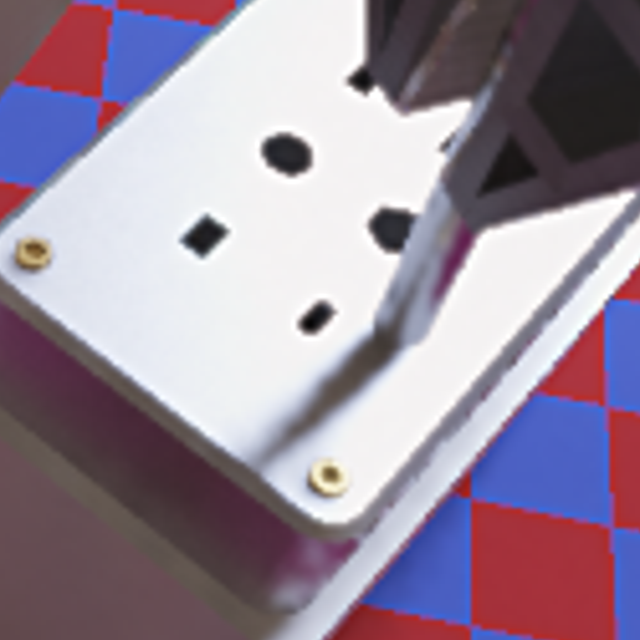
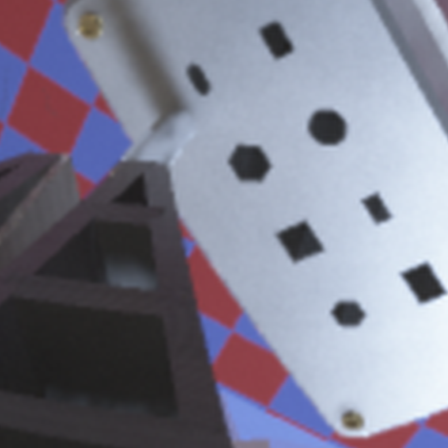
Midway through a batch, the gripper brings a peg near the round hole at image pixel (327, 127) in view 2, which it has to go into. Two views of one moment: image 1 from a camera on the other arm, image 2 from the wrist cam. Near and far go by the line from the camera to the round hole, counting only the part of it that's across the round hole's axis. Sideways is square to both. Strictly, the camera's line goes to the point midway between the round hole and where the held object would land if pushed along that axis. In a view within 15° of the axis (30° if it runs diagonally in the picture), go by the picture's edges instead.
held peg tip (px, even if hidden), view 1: (399, 327)
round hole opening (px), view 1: (287, 154)
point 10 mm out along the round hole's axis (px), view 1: (315, 95)
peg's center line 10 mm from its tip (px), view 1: (426, 273)
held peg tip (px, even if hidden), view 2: (179, 124)
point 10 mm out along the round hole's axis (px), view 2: (315, 157)
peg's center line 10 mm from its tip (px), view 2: (158, 148)
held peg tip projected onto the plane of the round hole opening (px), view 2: (179, 124)
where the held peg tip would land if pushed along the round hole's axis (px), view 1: (398, 329)
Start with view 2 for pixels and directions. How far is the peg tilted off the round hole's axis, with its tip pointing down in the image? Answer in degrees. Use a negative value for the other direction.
4
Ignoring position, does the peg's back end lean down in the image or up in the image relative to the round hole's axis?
up
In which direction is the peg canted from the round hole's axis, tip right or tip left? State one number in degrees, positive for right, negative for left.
-1
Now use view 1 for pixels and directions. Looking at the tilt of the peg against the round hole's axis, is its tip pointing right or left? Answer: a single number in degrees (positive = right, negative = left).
4
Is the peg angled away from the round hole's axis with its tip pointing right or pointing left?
right
